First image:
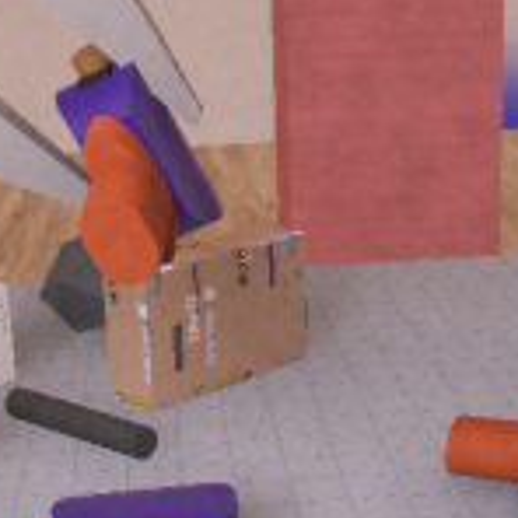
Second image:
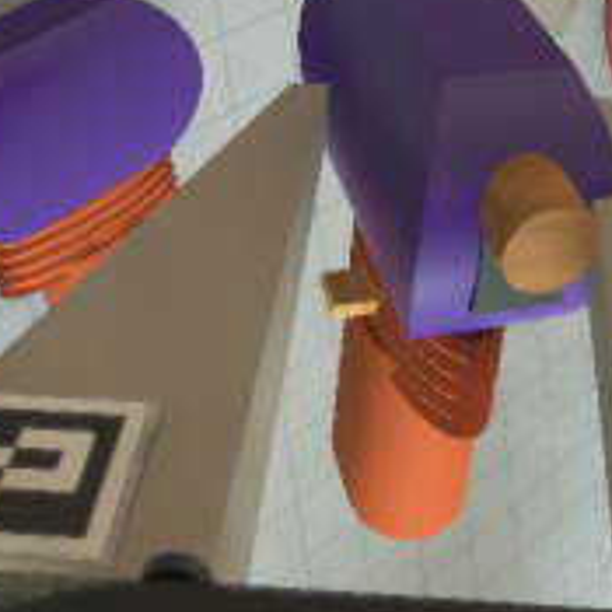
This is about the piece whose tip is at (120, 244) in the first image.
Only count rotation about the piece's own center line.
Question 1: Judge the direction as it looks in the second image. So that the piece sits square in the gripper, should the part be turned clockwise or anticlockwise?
clockwise
